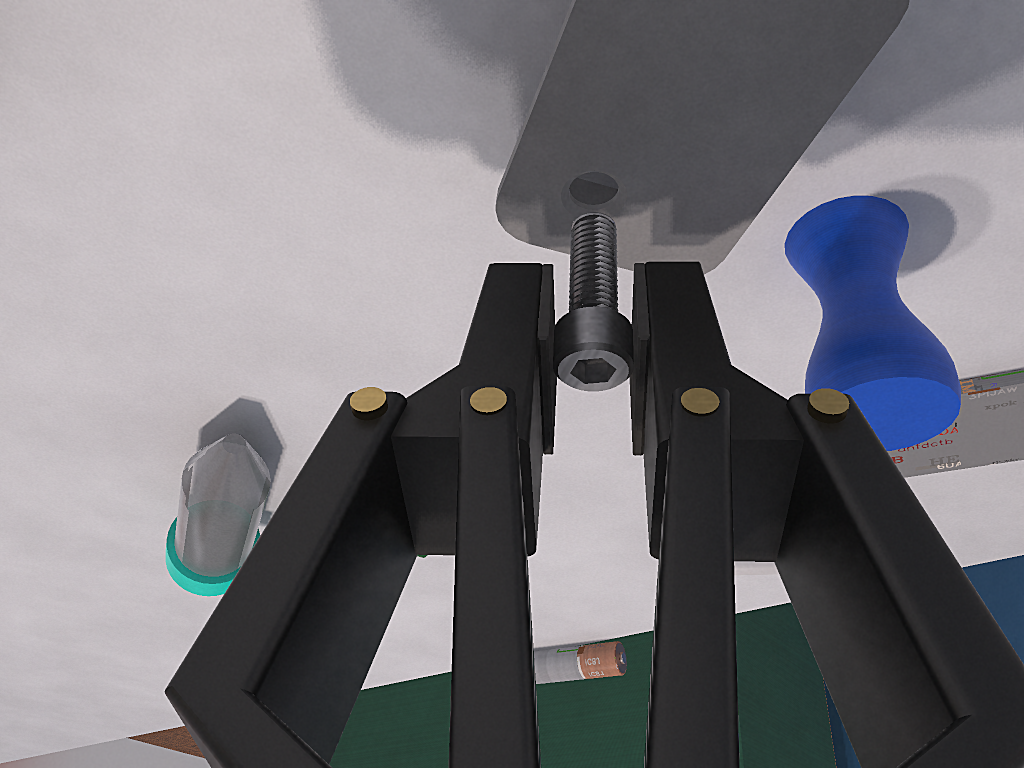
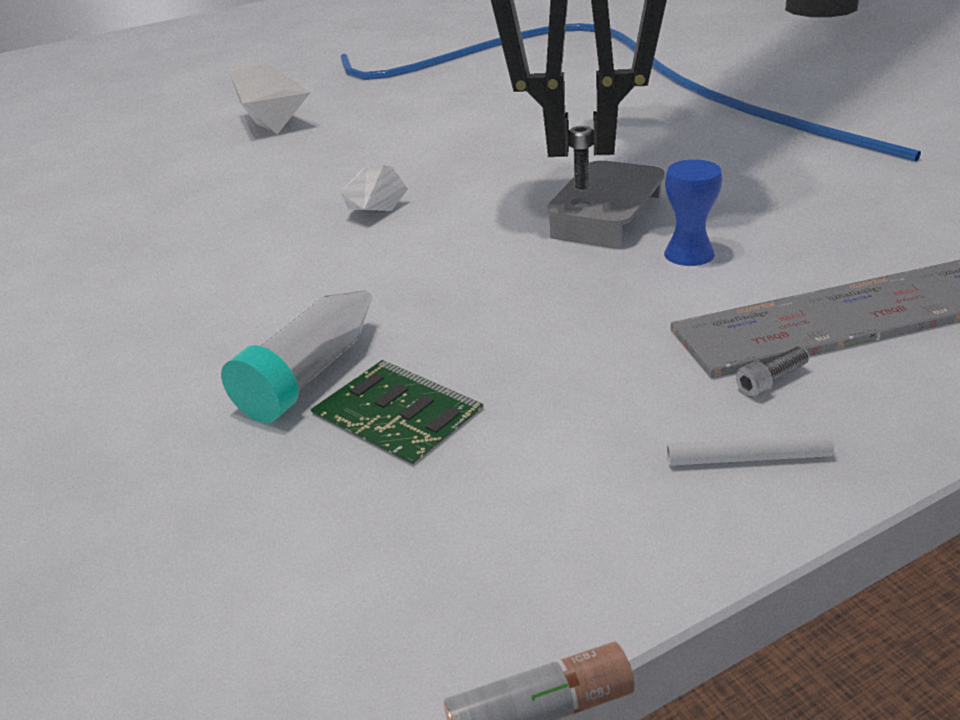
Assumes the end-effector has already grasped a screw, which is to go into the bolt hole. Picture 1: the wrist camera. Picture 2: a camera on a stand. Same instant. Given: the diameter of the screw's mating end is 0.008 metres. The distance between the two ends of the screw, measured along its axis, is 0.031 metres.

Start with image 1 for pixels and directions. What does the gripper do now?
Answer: It's lined up and straight, so guide it straight in.
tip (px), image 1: (593, 227)
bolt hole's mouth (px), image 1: (593, 196)
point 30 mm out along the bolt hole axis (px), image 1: (593, 326)
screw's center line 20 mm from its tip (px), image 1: (593, 316)
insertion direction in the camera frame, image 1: [0.06, -0.81, 0.58]
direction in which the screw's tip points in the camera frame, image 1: [0.06, -0.81, 0.58]
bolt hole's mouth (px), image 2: (582, 202)
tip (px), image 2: (581, 187)
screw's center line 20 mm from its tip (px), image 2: (581, 150)
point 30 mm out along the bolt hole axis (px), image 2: (581, 147)
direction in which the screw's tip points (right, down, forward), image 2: [0.08, 0.82, 0.57]
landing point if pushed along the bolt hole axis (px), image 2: (582, 202)
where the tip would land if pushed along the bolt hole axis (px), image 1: (593, 194)
